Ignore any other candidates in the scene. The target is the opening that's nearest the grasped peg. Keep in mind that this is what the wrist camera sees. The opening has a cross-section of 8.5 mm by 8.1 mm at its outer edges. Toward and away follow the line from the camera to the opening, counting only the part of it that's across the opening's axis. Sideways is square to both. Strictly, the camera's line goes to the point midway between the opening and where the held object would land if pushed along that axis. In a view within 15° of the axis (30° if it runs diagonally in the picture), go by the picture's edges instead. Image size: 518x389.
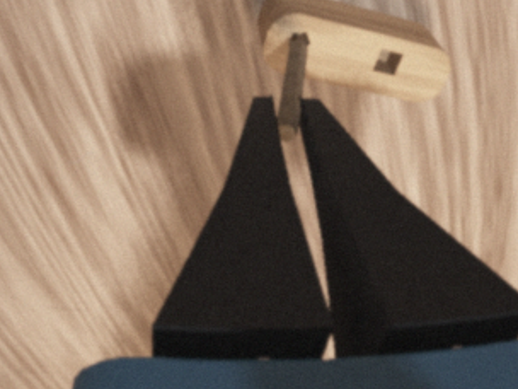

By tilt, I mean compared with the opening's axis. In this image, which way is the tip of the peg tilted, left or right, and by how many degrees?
Right, 13 degrees
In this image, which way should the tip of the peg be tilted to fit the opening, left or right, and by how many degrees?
Left, 13 degrees
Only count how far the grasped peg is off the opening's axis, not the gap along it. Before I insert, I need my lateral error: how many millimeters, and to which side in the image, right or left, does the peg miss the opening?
1.3 mm, left
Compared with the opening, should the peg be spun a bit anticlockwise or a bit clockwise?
clockwise
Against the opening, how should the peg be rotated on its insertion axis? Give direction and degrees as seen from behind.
Clockwise 11°
